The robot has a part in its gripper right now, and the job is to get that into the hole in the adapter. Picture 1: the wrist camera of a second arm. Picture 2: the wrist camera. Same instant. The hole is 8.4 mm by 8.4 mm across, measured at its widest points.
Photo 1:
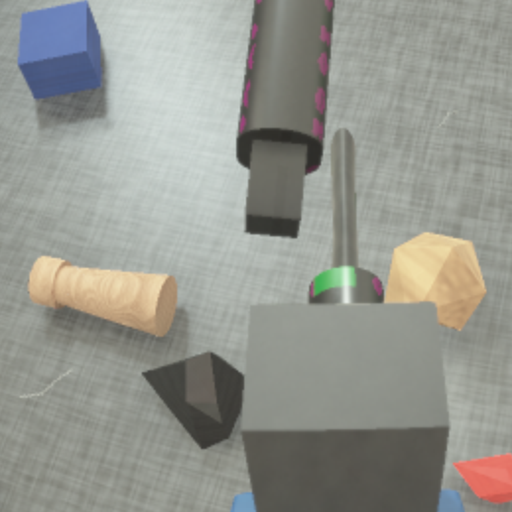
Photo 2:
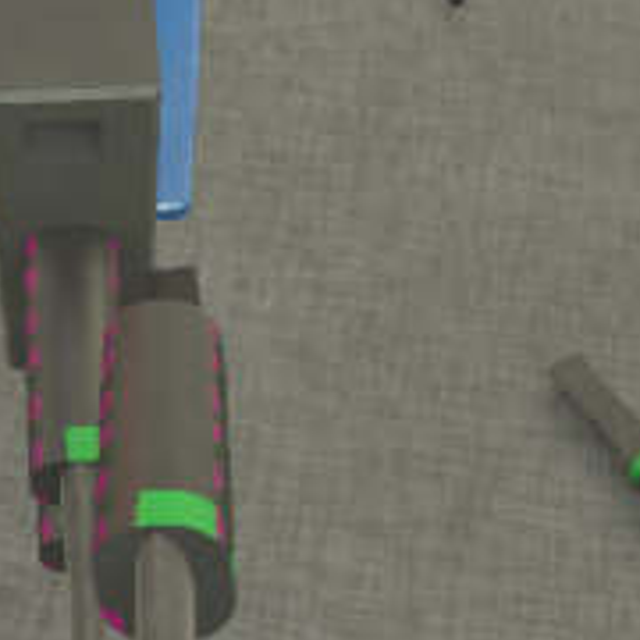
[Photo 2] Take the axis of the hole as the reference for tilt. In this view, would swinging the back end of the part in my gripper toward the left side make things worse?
Yes

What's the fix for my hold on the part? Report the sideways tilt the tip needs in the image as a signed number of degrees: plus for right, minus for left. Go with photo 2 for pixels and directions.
-4°

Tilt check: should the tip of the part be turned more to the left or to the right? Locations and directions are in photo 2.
left

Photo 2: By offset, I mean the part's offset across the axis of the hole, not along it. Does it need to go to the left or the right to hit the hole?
left

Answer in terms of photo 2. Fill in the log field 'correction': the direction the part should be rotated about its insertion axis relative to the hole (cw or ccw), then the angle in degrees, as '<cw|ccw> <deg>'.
cw 7

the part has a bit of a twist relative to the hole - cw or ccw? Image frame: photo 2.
ccw

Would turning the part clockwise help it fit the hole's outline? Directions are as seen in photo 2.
Yes.

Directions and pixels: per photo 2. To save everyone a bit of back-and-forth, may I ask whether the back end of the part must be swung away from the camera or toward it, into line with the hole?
Away

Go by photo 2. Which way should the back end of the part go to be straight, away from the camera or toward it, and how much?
Away from the camera, 25 degrees.

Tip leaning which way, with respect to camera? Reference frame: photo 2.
Away from the camera.
